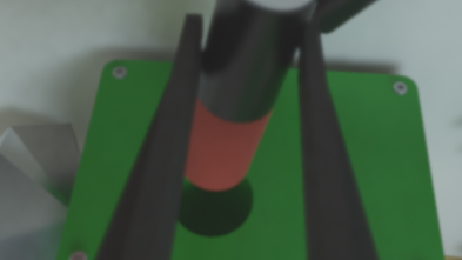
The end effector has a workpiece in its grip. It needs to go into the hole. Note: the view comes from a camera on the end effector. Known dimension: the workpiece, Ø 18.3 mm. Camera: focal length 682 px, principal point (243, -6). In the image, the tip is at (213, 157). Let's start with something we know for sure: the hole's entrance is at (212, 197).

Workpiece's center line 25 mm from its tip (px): (232, 100)

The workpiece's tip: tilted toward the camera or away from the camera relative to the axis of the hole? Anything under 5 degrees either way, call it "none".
none

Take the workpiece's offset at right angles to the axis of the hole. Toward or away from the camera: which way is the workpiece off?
Away from the camera

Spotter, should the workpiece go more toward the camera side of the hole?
Yes

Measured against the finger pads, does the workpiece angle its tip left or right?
Left
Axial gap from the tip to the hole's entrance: 11.2 mm
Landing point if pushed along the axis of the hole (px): (213, 179)
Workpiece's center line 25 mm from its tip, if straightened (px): (212, 98)
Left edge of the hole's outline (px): (171, 198)
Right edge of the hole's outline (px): (253, 196)

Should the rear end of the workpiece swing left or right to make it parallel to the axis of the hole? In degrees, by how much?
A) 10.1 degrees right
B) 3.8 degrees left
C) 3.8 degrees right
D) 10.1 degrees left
D

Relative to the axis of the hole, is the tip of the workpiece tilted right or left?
Left
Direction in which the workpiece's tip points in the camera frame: [-0.20, 0.68, 0.71]
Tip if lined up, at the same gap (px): (212, 175)
